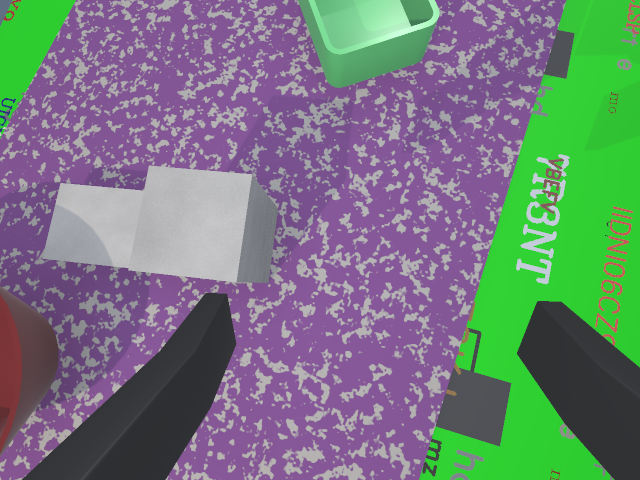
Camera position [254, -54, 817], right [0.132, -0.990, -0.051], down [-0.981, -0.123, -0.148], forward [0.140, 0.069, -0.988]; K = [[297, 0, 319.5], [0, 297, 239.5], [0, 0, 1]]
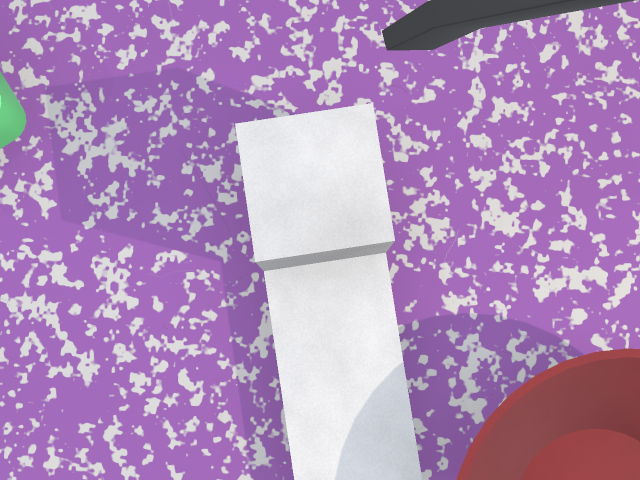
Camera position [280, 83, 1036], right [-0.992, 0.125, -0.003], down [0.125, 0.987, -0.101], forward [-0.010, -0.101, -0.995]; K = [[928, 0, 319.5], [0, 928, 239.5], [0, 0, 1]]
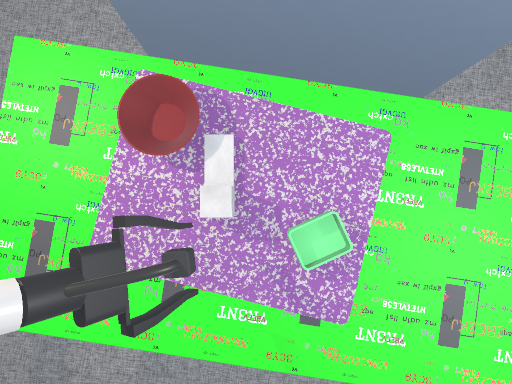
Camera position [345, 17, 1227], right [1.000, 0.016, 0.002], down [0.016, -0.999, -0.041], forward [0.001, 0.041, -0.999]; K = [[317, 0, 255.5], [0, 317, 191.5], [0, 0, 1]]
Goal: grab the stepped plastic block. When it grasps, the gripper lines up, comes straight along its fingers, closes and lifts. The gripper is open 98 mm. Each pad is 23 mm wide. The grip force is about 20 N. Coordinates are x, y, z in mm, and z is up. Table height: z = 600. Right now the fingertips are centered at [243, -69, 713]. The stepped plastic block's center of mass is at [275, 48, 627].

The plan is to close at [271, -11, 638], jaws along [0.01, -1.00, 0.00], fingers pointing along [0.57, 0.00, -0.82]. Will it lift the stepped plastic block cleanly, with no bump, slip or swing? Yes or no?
No
